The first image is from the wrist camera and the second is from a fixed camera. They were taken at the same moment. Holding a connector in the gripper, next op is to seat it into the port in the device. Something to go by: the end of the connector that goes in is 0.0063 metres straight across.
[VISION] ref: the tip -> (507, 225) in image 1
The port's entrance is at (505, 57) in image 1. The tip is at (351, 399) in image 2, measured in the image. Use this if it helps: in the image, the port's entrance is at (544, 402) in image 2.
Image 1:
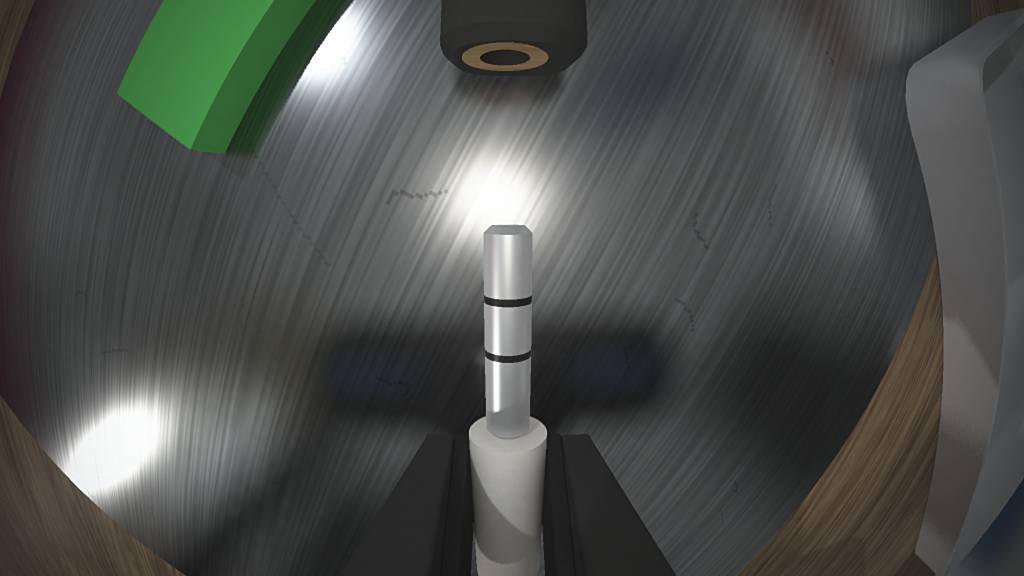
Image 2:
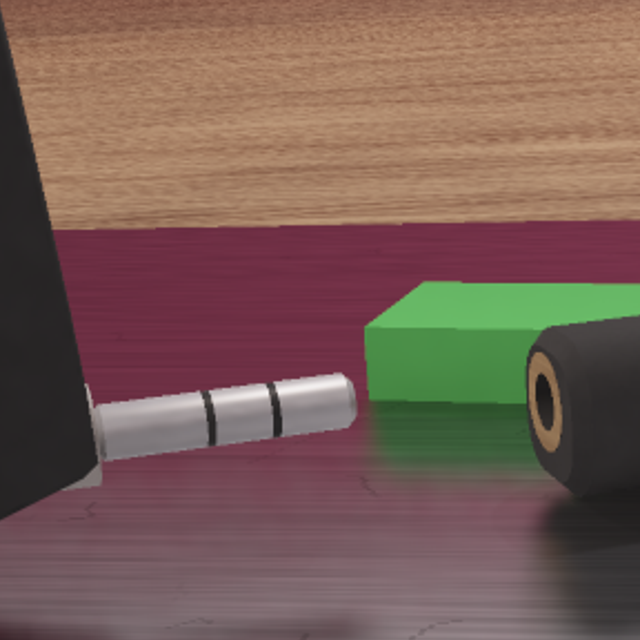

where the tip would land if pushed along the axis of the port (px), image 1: (507, 49)
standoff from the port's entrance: 23.6 mm
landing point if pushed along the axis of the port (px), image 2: (544, 373)
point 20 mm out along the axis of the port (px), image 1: (505, 197)

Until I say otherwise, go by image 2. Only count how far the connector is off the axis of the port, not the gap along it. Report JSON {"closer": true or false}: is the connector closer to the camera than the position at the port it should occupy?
{"closer": true}
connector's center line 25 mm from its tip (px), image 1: (507, 402)
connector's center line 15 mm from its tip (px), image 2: (224, 416)
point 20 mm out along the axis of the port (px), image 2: (383, 424)
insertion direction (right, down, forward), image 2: [0.95, -0.14, 0.26]
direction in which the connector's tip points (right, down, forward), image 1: [0.00, -0.98, -0.20]
